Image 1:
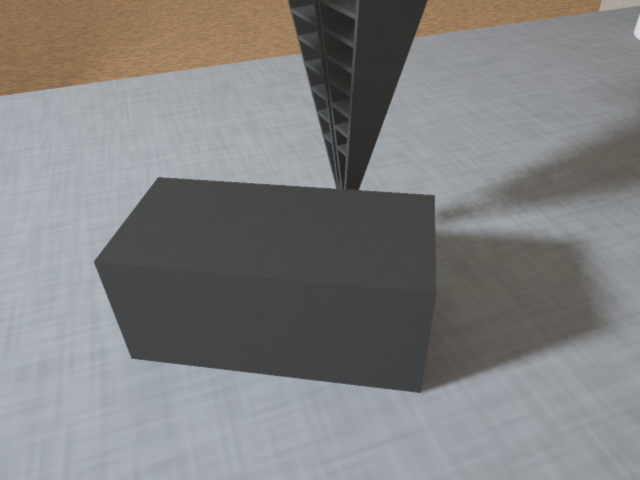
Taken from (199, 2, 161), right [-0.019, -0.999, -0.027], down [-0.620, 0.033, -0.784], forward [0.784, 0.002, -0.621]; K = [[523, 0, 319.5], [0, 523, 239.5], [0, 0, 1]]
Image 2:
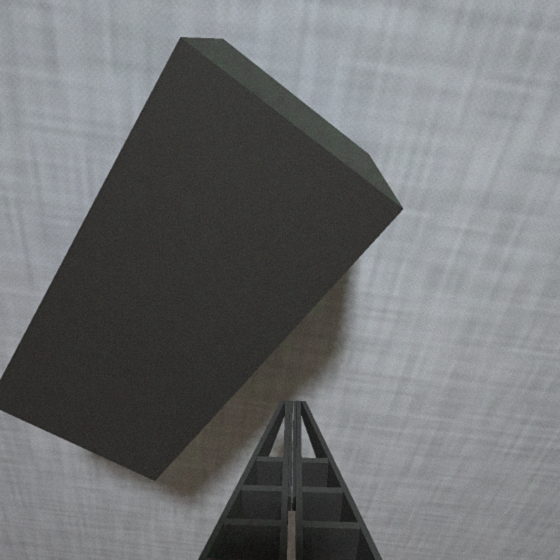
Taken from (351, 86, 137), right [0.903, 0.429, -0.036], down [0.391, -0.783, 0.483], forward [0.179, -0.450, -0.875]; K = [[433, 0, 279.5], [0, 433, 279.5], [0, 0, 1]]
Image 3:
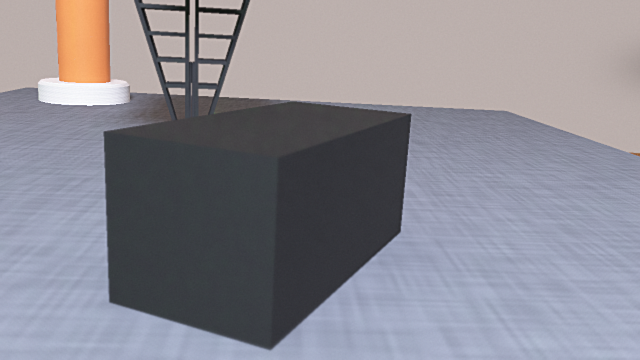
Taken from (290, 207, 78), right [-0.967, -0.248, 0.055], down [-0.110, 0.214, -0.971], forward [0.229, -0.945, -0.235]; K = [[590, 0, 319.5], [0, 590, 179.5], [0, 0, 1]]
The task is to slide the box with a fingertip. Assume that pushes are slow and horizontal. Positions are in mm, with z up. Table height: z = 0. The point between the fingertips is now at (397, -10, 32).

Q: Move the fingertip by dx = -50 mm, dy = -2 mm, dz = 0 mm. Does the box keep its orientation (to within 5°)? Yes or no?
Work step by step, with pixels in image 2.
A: The push goes from (293, 407) to (147, 359).
In image 2, it goes mostly left.
The center of mass is at (186, 273). Projected to the push's height, it's at (181, 284).
The push's line passes below the center of mass.
Pushing left, below the center of mass, turns it clockwise.
Answer: No

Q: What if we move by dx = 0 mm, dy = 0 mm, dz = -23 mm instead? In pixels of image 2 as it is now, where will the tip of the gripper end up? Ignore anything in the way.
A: (293, 363)

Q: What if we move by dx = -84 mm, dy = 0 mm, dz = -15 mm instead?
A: (64, 287)

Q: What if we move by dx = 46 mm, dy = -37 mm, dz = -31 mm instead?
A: (348, 445)

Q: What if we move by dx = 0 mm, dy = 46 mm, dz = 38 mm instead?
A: (388, 402)

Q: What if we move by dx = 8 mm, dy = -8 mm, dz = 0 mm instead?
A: (302, 430)

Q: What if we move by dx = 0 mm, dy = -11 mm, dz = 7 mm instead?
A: (278, 445)

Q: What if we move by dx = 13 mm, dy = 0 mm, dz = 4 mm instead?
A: (328, 431)
